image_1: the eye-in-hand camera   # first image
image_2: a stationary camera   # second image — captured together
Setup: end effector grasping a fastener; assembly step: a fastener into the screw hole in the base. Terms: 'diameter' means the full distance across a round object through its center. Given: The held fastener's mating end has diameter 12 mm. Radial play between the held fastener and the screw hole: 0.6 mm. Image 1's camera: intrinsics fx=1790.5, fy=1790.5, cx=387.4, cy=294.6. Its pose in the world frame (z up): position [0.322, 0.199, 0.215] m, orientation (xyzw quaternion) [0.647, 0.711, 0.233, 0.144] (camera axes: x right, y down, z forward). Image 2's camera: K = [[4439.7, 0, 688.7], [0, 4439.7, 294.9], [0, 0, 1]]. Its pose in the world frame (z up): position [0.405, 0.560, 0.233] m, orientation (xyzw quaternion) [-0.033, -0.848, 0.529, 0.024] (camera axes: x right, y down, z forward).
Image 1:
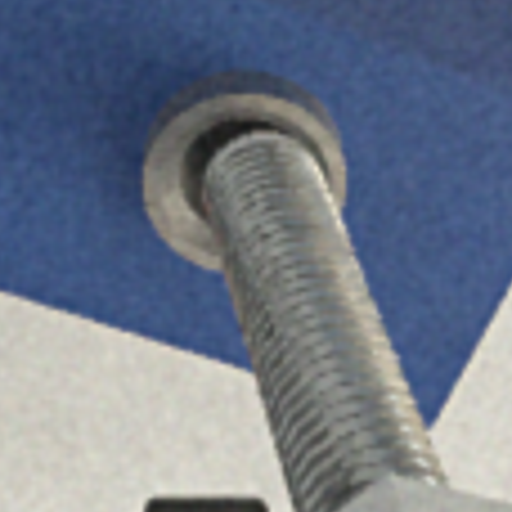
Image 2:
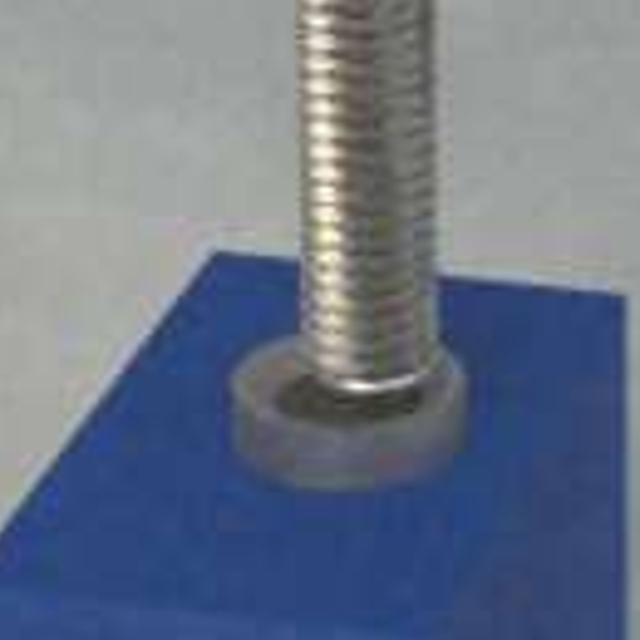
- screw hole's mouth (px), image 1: [245, 186]
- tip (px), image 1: [260, 183]
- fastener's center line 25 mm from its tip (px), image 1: [305, 312]
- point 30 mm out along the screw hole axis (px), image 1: [255, 347]
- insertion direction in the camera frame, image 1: [-0.10, -0.52, 0.85]
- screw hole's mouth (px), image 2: [349, 379]
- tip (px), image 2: [369, 358]
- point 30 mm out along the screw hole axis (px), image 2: [339, 66]
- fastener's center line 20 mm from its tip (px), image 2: [367, 163]
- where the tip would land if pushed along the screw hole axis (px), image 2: [370, 385]
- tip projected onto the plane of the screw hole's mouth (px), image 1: [259, 170]
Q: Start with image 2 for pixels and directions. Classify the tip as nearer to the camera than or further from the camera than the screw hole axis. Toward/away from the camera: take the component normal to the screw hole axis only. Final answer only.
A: nearer
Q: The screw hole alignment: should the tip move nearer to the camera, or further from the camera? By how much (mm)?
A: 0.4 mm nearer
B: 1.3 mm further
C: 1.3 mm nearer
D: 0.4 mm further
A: B
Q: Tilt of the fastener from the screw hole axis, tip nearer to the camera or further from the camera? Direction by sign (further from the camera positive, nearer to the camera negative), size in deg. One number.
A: 7
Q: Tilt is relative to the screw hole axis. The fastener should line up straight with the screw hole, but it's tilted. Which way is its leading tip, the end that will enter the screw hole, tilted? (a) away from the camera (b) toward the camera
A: a
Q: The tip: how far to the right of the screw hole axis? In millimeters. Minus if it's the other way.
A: 1.9
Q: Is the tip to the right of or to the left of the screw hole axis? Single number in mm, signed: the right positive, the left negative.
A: 1.9
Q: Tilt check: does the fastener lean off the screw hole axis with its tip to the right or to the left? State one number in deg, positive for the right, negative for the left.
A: -1
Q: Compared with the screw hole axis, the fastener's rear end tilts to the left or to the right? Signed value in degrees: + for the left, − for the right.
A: -1
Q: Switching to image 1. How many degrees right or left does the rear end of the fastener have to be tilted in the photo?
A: 7° left.
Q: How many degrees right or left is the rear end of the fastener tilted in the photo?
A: 7° right.
